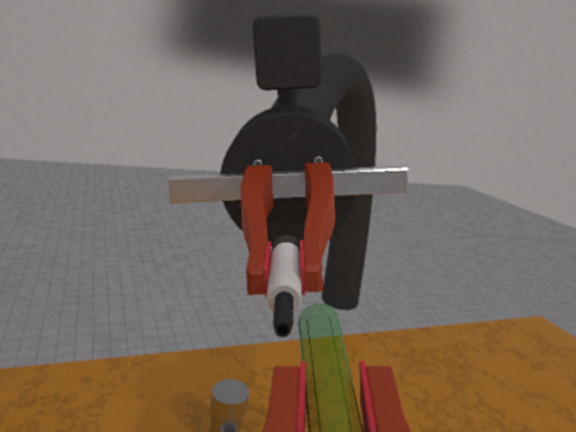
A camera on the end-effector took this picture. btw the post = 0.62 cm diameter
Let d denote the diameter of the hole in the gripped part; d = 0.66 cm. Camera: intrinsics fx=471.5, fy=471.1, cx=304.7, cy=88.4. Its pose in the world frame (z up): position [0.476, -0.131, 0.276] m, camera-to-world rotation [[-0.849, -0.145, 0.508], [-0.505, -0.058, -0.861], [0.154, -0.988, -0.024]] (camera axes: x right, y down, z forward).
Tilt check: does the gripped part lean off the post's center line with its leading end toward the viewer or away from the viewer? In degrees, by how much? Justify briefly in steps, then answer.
If it were straight, the gripped part would be seen about 33° from end-on
It's seen about 38° from end-on
Its tail end leans 38 - 33 = 5° away from the viewer, so its leading end points toward the viewer
Answer: 5° toward
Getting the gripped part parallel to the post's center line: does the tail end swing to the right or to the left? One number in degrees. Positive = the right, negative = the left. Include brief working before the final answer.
Leading end at (318,320)
30 mm back along its center line: (333,414)
If it were straight, that would be at (325,404)
The difference has a component of 7.9 px to the right
At about 4.61 px/mm, that's 7.9 / 4.61 = 1.7 mm
Its tail end leans asin(1.7 / 30) = 3° that way, so its leading end points to the left
Answer: -3
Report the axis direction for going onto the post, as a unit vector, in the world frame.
[0.54, -0.84, 0.08]
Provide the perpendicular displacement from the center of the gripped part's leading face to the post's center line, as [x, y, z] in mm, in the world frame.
[8.0, 4.5, -6.3]
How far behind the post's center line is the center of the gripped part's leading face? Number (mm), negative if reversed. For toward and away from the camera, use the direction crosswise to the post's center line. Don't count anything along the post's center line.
-4.7
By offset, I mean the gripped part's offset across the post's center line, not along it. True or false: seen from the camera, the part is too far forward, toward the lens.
True
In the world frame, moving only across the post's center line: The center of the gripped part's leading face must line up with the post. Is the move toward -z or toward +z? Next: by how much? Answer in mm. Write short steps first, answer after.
Move to the right ≈ -10.1 mm, along [-0.84, -0.52, 0.17]
Move away from the viewer ≈ 4.7 mm, along [-0.10, -0.16, -0.98]
z: -10.1 × 0.17 + 4.7 × -0.98 = -6.3 mm
Answer: 6.3 mm -z
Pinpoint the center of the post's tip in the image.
(282,329)
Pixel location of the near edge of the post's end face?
(282,321)
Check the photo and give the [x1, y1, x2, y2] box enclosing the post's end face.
[274, 321, 291, 337]
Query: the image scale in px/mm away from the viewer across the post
3.3
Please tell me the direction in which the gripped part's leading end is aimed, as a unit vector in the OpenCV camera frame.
[-0.08, -0.20, 0.98]
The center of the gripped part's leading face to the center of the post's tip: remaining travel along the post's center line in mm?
3.5 mm
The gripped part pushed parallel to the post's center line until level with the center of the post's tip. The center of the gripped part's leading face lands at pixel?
(317,313)
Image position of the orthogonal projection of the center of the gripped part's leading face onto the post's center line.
(282,337)
